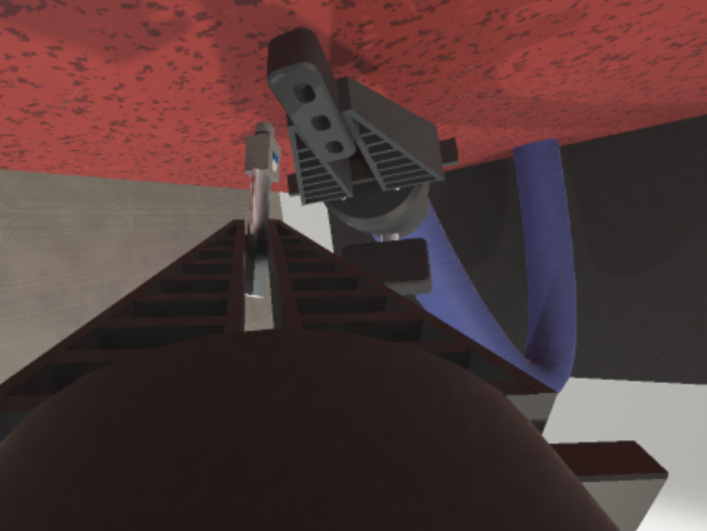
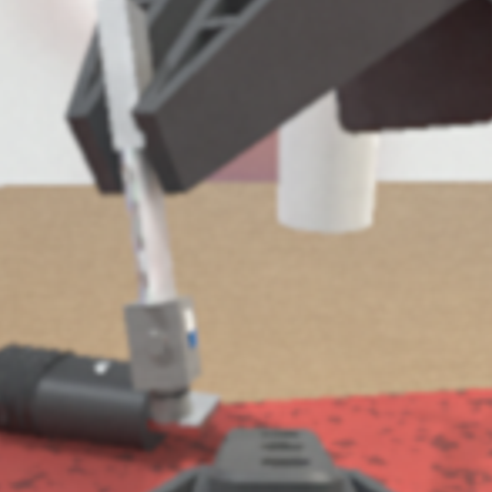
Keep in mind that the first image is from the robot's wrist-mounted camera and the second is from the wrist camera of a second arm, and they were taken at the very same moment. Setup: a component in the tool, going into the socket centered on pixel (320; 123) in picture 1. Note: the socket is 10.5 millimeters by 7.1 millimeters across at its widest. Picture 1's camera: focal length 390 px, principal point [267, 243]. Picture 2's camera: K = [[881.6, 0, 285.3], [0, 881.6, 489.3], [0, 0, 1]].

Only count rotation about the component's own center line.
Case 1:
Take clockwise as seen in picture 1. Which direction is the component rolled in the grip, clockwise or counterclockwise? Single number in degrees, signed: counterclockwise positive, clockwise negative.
22

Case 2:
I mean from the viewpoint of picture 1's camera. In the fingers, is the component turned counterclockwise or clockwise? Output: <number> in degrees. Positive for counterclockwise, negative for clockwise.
22

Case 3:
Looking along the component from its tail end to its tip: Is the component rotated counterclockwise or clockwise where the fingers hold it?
counterclockwise

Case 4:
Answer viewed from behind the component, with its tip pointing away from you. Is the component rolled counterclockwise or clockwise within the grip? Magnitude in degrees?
counterclockwise, 22 degrees
